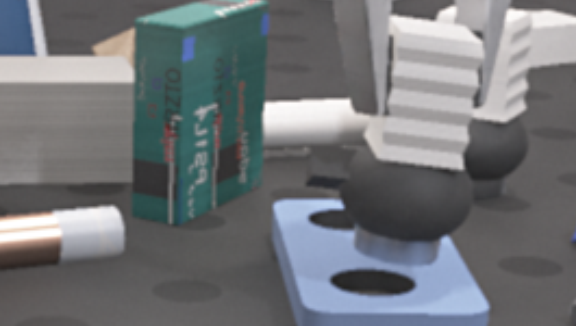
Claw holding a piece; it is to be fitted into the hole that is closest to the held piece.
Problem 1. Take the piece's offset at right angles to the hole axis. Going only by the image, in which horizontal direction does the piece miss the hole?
Rightward

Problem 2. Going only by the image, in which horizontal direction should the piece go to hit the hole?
Leftward

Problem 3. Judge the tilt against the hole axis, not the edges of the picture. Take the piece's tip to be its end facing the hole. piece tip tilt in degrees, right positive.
-6

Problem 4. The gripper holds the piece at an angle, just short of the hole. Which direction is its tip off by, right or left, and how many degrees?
Left, 6 degrees

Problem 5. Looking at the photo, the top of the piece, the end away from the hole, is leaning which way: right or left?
right
